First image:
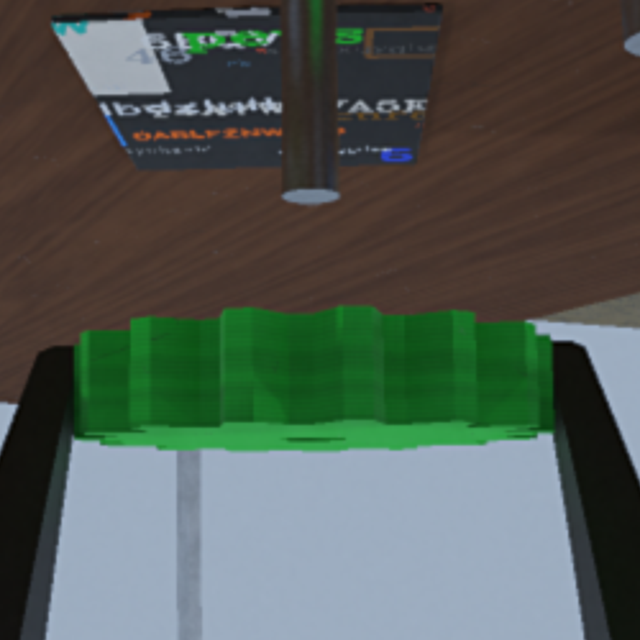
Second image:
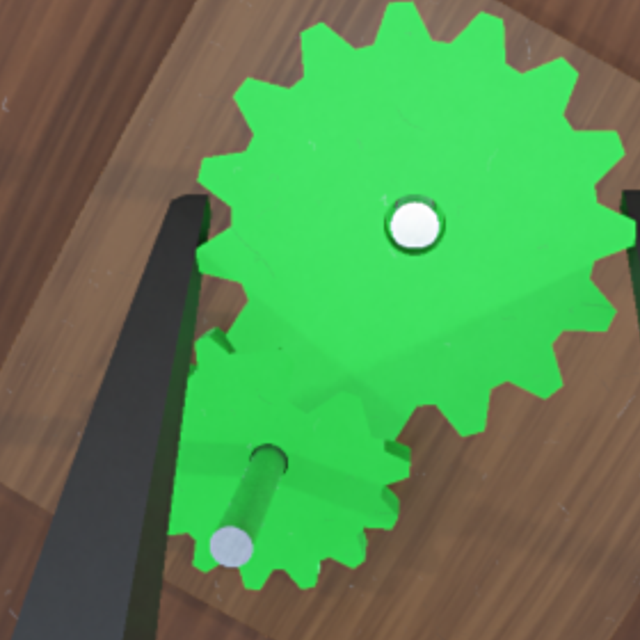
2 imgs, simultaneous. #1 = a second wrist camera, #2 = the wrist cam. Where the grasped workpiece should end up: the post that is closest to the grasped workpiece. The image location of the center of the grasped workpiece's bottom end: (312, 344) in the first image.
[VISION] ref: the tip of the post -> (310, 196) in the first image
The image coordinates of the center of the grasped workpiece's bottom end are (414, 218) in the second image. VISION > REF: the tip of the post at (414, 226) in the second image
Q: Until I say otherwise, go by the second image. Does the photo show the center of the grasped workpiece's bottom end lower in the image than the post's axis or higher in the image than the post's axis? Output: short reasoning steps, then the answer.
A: Leading end at (414, 218), post at (414, 226)
Gap along the axis ≈ 17.0 mm
Pushed straight on, it lands at (414, 210)
Its miss has a component of 16.7 px toward the top of the picture
Scale that way ≈ 6.83 px/mm
Offset = 16.7 / 6.83 = 2.4 mm
Answer: higher

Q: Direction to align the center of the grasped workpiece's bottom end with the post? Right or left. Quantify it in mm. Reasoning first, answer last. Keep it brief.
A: Leading end at (414, 218), post at (414, 226)
Gap along the axis ≈ 17.0 mm
Pushed straight on, it lands at (414, 210)
Its miss has a component of 0.1 px left
Scale that way ≈ 6.85 px/mm
Offset = 0.1 / 6.85 = 0.0 mm
Answer: 0.0 mm

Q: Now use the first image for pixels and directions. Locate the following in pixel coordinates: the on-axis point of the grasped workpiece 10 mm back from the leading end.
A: (313, 431)

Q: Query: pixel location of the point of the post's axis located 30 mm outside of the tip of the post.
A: (314, 457)

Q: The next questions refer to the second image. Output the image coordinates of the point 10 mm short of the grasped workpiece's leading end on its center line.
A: (414, 224)

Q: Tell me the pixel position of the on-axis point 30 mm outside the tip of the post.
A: (414, 246)

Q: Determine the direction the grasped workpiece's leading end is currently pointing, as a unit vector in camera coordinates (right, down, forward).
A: [0.02, -0.02, 1.00]

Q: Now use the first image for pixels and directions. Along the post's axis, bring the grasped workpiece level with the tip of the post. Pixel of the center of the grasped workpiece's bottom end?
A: (310, 201)
